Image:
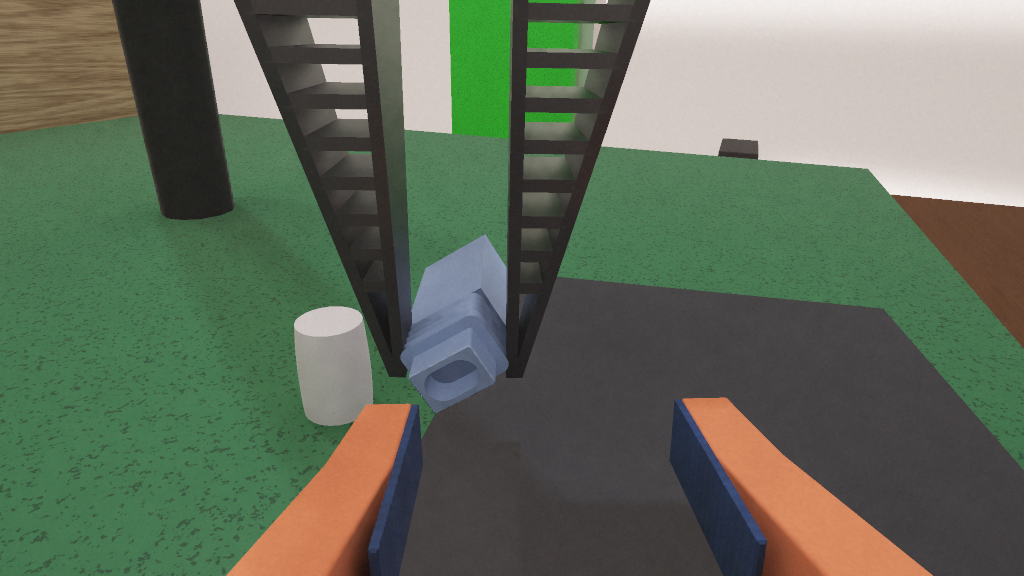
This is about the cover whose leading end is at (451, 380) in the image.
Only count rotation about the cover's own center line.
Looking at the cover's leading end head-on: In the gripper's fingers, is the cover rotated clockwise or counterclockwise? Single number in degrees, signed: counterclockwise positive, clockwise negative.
31
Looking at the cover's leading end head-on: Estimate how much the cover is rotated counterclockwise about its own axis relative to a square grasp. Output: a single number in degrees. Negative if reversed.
31
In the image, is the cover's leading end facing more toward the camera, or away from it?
Toward
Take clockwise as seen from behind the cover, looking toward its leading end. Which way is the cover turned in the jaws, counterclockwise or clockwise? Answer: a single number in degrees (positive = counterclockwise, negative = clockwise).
-31
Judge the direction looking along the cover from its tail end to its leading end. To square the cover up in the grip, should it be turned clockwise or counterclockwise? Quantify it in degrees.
Counterclockwise, 31°
